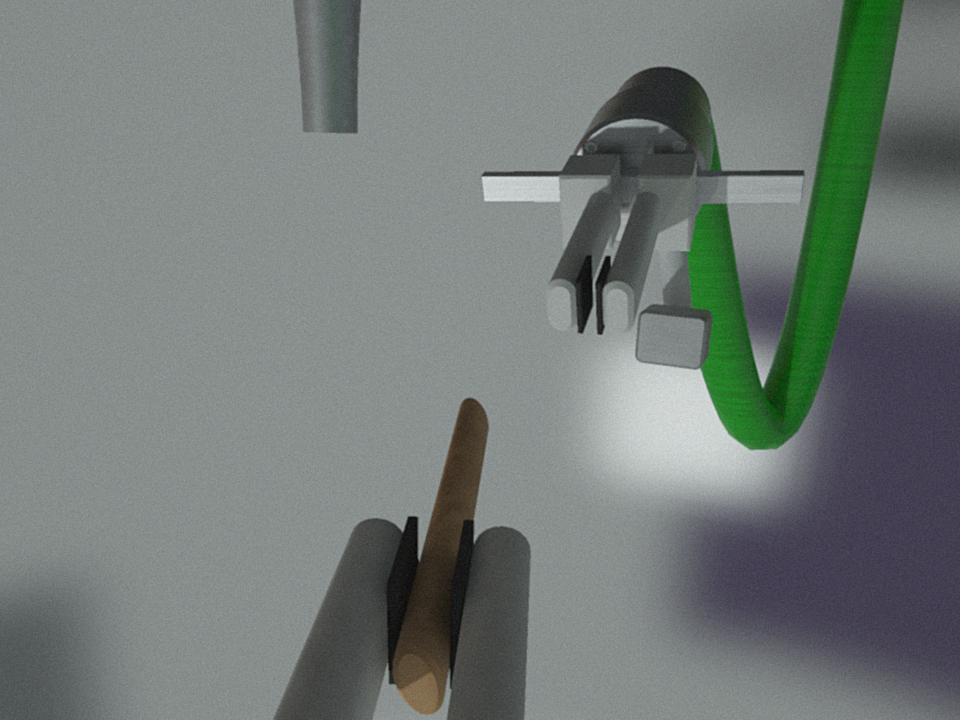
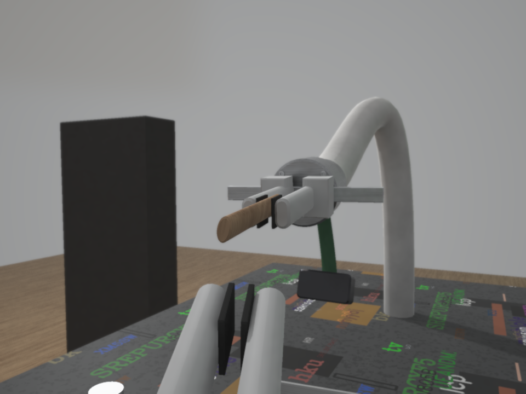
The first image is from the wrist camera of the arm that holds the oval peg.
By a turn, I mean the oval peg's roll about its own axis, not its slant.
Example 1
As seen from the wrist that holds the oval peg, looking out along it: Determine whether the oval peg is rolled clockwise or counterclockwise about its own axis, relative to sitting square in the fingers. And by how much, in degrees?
Counterclockwise, 13°
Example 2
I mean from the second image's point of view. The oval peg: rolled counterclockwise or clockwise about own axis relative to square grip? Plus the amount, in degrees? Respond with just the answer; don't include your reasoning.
Clockwise, 13°
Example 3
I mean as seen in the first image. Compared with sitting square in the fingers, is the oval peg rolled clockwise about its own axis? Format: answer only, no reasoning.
No
